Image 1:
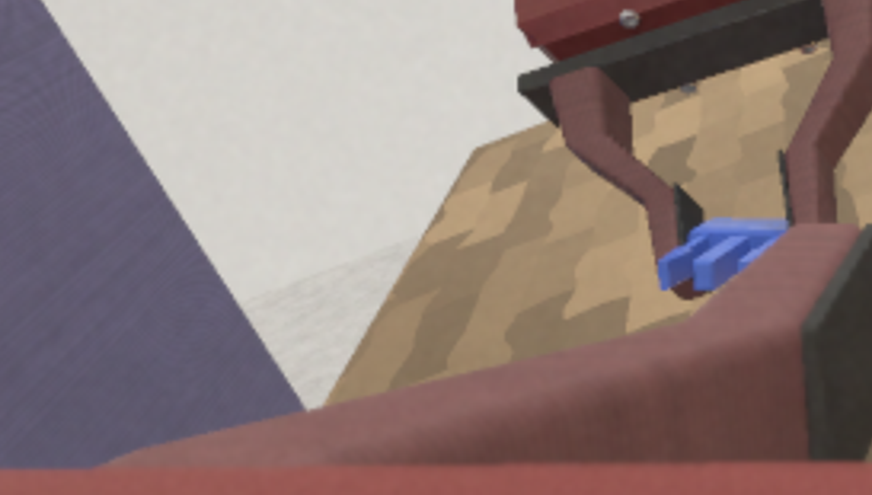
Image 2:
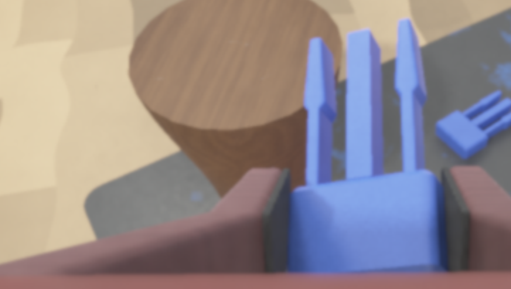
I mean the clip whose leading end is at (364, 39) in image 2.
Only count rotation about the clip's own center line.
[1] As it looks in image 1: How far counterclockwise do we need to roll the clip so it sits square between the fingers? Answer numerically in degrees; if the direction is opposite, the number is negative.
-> 19

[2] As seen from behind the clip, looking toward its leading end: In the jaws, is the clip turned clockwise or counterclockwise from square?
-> counterclockwise

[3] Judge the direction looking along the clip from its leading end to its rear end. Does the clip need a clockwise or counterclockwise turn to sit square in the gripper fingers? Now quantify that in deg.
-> counterclockwise, 19°

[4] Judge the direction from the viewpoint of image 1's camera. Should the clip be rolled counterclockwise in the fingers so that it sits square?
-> yes
